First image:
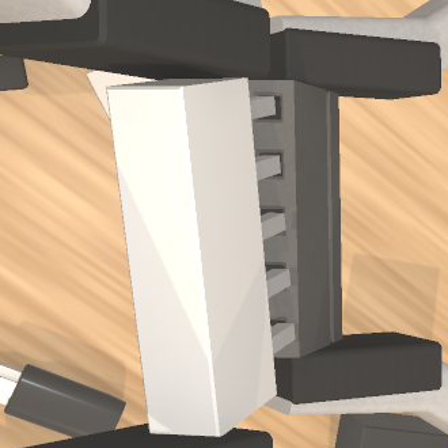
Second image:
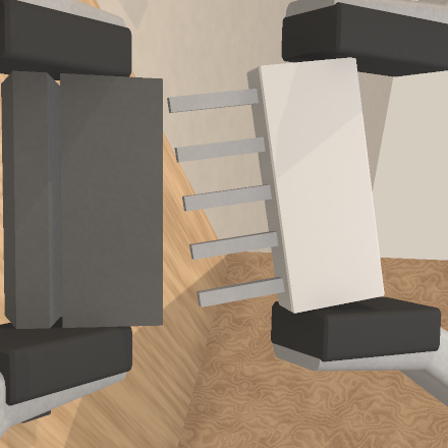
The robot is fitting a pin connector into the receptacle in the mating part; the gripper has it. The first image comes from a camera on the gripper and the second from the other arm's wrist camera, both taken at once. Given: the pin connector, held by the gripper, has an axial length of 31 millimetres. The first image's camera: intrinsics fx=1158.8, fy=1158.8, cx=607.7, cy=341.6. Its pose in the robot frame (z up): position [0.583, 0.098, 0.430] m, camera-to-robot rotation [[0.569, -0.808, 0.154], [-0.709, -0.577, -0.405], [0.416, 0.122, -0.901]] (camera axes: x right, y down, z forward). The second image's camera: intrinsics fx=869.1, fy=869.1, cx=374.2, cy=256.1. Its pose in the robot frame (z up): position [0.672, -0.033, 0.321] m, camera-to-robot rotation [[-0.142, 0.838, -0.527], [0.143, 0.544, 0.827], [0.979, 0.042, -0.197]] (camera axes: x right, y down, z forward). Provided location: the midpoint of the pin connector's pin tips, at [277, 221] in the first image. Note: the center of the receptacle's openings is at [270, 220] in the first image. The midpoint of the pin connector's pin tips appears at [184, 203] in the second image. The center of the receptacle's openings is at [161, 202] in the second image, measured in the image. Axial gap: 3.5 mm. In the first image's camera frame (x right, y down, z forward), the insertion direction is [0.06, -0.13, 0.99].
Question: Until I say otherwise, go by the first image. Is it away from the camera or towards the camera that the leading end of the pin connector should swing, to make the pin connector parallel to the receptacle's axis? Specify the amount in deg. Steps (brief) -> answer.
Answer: Leading end at [277, 221]
30 mm back along its center line: [169, 267]
If it were straight, that would be at [188, 227]
The difference has a component of 24.8 px away from the camera
At about 8.46 px/mm, that's 24.8 / 8.46 = 2.9 mm
Its back end leans asin(2.9 / 30) = 6° that way, so its leading end points towards the camera
=> Away, 6°

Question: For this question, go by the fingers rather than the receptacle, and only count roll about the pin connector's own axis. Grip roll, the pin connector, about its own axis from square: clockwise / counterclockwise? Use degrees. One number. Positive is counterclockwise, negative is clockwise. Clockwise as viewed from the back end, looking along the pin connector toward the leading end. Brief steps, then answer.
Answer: Across its leading end, its midline runs from [265, 96] to [287, 339]
Square in the fingers, that would run from [266, 96] to [286, 339]
So it's rolled about 0°
=> 0

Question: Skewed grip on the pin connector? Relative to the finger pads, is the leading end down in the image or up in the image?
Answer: Up

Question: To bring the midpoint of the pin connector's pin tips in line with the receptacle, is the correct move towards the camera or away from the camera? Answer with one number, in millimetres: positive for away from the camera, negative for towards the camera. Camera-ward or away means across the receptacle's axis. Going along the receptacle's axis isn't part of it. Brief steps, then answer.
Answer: The first image: leading end at [277, 221], receptacle at [270, 220]
The second image: leading end at [184, 203], receptacle at [161, 202]
Let g be the gap along the axis, d the offset away from the first image's camera, and s the offset downward in the first image
s ≈ 0.1 mm
In the first image it looks -0.8 mm out along the axis: 0.33 g + 0.94 d = -0.8
In the second image it looks 3.6 mm out along the axis: 1.0 g - 0.04 d + 0.01 s = 3.6
Solving: g = 3.5 mm, d = -2.1 mm
=> +2.1

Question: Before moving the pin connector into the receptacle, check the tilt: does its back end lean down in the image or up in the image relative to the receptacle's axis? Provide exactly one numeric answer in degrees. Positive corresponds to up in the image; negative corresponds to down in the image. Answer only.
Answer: -8
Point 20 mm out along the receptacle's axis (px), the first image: [216, 224]
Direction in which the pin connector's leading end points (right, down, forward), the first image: [0.14, -0.28, 0.95]
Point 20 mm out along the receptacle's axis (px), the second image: [282, 204]
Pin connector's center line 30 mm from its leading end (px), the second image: [355, 179]
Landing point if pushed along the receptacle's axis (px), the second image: [162, 203]
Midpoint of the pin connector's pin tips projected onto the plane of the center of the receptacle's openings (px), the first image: [285, 220]

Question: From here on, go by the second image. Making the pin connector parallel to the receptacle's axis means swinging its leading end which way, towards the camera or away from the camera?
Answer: Away
